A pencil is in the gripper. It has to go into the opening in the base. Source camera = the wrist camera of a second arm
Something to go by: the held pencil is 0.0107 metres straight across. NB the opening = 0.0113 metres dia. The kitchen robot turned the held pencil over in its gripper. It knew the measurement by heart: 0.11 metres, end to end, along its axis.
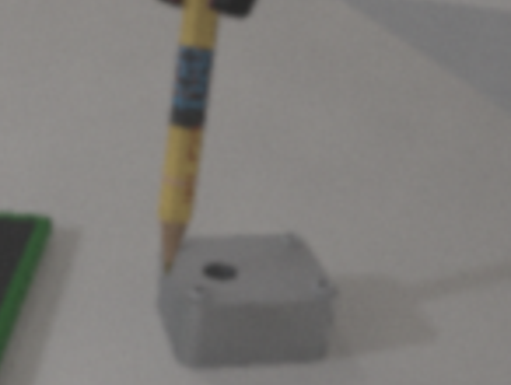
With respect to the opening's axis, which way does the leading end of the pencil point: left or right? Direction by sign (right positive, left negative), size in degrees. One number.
-3
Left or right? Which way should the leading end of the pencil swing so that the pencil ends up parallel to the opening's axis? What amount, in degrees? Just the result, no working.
Right, 3°
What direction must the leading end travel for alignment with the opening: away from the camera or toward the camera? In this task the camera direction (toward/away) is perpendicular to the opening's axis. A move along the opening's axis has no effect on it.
Away
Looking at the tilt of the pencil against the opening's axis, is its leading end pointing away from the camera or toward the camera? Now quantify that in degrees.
Toward, 12°
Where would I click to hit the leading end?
(166, 274)
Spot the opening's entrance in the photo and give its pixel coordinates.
(220, 271)
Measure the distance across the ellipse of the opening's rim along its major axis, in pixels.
36 px
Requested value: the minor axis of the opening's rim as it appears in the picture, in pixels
18 px
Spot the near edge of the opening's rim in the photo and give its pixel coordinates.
(219, 280)
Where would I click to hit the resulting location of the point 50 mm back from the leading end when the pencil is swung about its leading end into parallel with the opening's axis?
(178, 118)
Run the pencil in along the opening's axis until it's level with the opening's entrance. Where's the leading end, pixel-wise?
(166, 282)
